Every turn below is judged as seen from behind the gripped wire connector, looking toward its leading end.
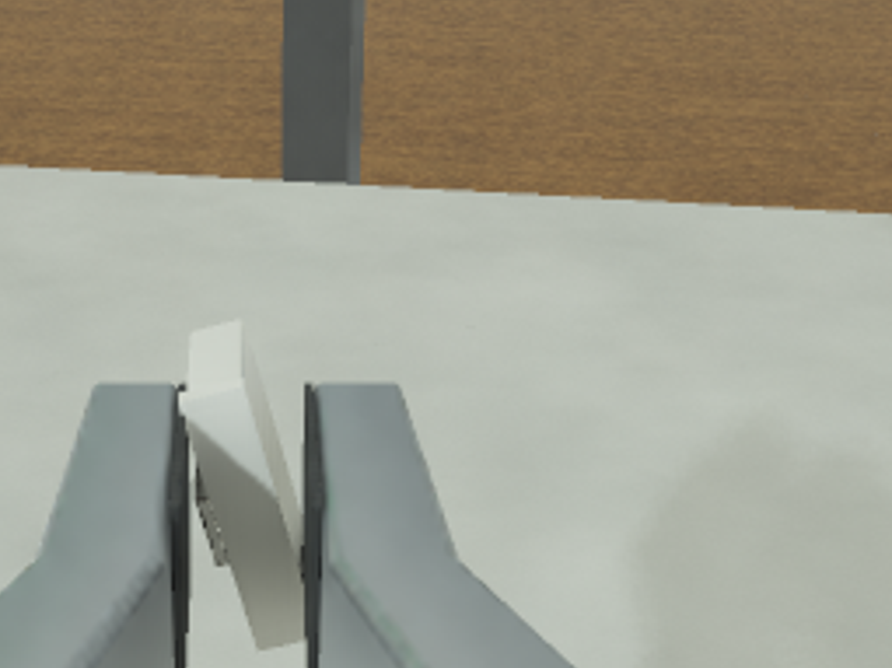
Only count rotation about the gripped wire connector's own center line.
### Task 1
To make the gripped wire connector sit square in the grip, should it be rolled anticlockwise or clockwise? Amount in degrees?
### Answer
Clockwise, 15.2°
